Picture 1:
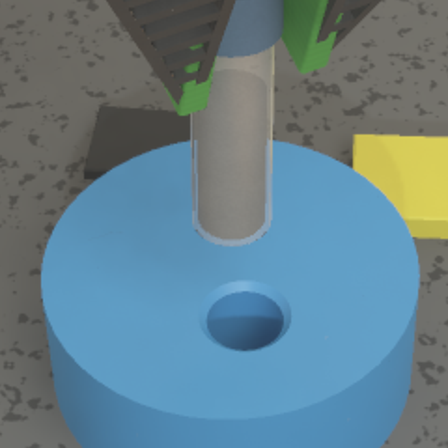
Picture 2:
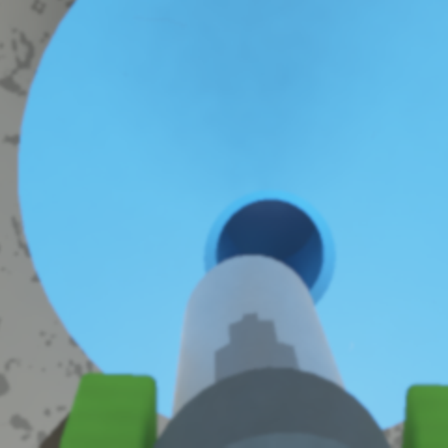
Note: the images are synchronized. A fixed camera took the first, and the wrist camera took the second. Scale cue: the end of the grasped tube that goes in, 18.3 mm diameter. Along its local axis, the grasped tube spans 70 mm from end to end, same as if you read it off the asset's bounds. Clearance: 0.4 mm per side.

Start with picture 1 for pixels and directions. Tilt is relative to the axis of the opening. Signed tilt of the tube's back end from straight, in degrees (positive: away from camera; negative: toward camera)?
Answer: +5°

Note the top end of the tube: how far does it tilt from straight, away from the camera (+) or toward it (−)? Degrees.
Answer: 5°

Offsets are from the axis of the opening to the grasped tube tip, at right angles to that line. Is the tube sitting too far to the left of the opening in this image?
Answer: Yes

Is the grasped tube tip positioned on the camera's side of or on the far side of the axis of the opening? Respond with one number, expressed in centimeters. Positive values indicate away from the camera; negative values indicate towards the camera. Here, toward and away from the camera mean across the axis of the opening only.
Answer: -0.06

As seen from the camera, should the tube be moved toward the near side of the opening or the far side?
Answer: far

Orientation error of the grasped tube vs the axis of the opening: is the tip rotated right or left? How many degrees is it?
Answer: left, 1 degree
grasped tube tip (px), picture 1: [231, 222]
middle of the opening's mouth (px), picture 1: [245, 315]
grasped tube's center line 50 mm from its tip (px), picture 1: [231, 47]
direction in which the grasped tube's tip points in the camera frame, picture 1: [0.00, 0.77, 0.64]
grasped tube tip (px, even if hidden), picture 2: [249, 322]
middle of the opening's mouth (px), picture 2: [269, 256]
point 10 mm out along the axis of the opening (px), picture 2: [269, 274]
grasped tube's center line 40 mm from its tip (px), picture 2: [262, 435]
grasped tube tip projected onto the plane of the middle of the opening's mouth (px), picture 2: [254, 253]
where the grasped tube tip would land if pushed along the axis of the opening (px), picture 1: [233, 317]
